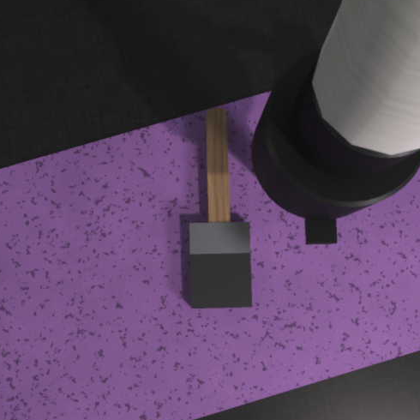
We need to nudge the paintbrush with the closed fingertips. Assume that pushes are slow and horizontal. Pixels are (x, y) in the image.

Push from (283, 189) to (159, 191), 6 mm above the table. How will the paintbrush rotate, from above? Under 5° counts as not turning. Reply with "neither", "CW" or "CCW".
CCW

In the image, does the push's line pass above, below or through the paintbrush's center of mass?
Above it

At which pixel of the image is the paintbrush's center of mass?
(219, 228)

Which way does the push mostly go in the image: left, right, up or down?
left
